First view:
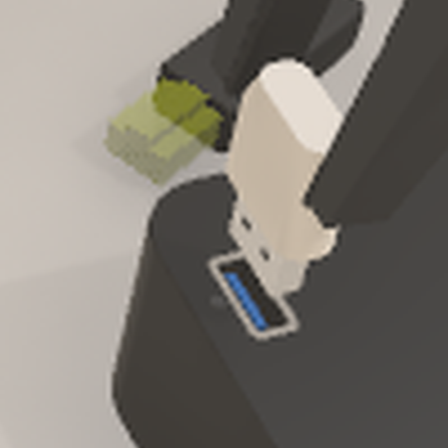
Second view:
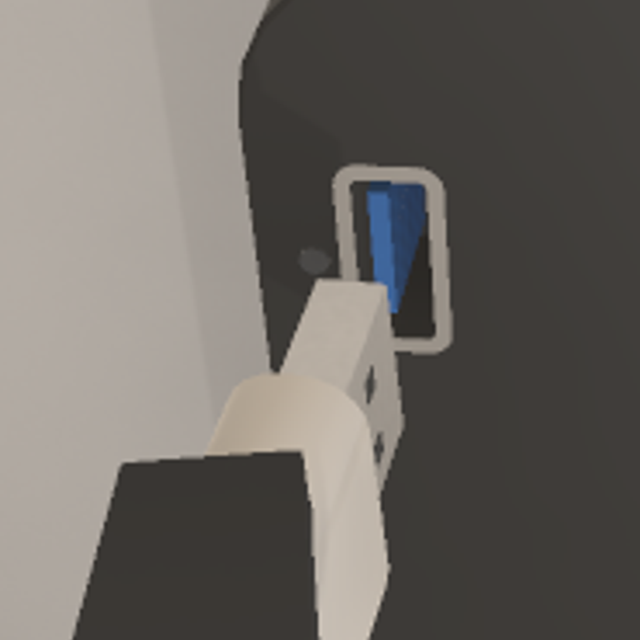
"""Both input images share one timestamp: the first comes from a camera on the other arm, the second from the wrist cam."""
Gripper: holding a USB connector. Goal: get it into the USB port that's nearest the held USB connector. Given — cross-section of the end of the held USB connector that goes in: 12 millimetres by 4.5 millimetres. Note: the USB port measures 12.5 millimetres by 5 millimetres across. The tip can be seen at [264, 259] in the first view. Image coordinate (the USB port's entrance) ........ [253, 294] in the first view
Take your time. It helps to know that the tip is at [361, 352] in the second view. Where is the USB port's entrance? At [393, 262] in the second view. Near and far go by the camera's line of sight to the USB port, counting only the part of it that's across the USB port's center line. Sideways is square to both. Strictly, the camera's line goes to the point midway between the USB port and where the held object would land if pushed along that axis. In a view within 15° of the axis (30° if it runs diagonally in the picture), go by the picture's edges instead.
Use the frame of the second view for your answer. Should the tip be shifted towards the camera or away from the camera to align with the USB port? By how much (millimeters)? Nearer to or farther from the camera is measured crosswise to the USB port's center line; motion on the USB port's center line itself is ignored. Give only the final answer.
towards, 1.0 mm
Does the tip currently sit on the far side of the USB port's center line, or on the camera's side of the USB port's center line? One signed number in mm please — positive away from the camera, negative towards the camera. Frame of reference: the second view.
1.0
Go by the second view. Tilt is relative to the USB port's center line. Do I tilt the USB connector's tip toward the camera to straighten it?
No.
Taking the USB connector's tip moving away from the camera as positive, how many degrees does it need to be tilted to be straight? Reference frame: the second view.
5°
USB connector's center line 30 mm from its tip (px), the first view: [301, 119]
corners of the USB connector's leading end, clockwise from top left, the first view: [228, 229], [257, 220], [300, 289], [270, 299]
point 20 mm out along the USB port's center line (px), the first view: [280, 196]
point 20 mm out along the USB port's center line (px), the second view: [333, 460]
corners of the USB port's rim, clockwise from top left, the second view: [349, 179], [426, 182], [436, 340], [363, 336]
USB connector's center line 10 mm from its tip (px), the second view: [321, 463]
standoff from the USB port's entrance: 8.5 mm
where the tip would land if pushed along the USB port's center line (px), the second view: [386, 272]
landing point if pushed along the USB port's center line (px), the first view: [252, 300]
